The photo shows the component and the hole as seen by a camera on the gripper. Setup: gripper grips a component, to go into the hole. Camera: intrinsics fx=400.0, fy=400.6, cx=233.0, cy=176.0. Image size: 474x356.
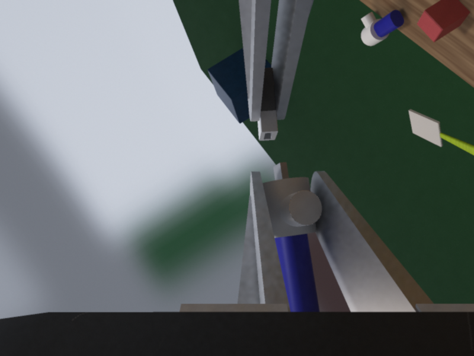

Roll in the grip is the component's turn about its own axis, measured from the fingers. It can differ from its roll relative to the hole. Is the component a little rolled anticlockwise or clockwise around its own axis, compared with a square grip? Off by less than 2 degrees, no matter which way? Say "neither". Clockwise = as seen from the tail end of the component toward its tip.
Clockwise
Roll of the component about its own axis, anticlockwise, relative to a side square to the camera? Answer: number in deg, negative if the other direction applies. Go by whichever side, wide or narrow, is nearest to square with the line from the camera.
-20
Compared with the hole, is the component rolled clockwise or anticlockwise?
Clockwise
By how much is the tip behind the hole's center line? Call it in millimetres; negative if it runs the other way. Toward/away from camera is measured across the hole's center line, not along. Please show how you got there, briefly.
Tip at (279, 164), hole at (268, 136)
Gap along the axis ≈ 10.1 mm
Pushed straight in, it lands at (277, 138)
Its miss has a component of 2.7 px away from the viewer
Scale that way ≈ 0.71 px/mm
Offset = 2.7 / 0.71 = 3.8 mm
Answer: 3.8
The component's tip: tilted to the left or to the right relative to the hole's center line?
Left
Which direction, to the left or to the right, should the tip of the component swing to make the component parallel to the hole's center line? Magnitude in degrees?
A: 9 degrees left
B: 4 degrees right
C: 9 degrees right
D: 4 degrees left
B
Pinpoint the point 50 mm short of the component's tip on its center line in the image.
(300, 302)
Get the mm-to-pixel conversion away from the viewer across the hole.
0.7
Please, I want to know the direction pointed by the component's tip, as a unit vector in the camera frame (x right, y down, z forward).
[-0.13, -0.98, 0.14]
